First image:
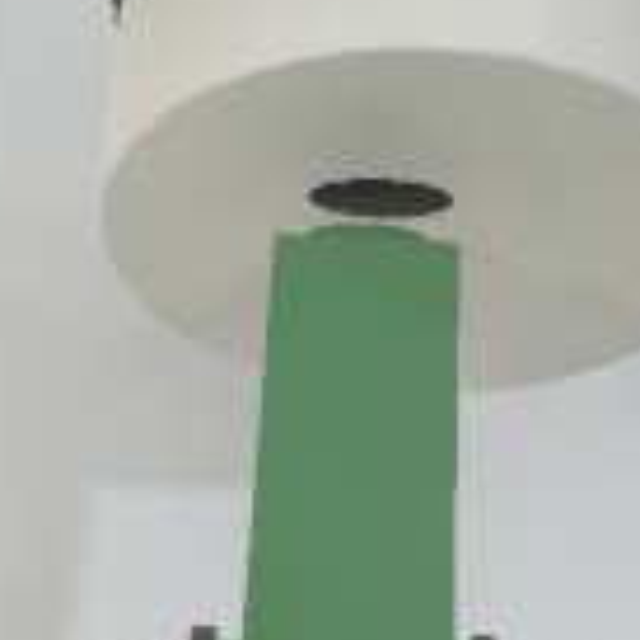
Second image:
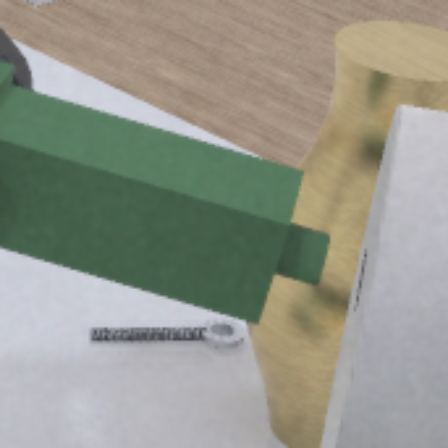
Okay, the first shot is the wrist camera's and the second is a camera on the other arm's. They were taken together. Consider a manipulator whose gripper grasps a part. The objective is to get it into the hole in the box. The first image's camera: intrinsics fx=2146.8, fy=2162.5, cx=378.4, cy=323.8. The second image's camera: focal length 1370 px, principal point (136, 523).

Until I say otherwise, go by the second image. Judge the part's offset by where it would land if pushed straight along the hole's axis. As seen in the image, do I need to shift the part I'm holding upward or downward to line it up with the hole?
downward
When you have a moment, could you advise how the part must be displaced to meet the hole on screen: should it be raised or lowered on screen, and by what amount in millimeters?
Lowered, 1.5 mm
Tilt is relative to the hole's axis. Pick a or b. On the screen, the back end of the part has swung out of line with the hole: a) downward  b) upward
b
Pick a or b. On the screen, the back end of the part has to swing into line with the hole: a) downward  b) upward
a
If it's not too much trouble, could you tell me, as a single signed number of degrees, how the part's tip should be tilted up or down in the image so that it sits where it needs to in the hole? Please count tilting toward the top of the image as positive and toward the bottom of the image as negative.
+6°
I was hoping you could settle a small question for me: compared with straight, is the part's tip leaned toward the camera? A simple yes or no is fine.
No
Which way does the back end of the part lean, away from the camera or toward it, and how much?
Toward the camera, 3 degrees.
